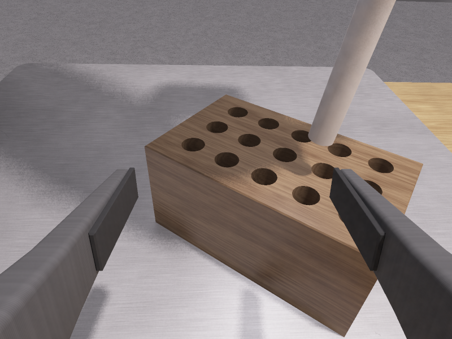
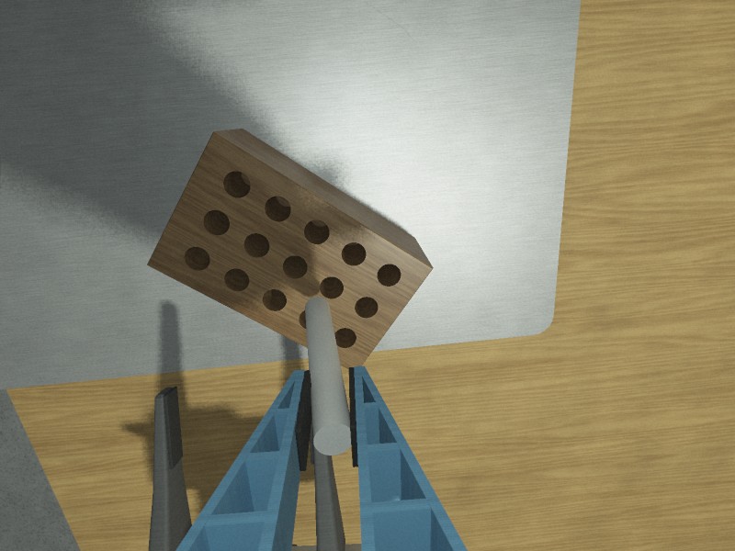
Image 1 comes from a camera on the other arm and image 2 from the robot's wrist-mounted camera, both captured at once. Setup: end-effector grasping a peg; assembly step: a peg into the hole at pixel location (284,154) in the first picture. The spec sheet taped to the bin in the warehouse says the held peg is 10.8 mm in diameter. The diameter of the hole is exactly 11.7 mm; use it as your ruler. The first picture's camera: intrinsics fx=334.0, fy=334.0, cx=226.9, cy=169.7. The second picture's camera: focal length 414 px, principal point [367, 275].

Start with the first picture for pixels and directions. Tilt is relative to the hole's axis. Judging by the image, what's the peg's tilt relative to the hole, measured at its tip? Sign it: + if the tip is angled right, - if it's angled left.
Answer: -6°

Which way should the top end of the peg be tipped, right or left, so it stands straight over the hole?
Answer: It should be tipped left.

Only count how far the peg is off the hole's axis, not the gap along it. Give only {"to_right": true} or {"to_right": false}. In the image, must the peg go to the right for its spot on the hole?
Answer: {"to_right": false}

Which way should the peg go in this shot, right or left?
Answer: It should go left.

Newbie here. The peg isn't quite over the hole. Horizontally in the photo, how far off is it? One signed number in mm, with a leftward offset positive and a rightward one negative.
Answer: -13.9 mm

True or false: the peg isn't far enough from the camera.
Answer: True

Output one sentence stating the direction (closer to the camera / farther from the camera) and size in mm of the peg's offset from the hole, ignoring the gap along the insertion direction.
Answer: The peg is 9.4 mm closer to the camera.

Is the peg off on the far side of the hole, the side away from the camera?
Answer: No
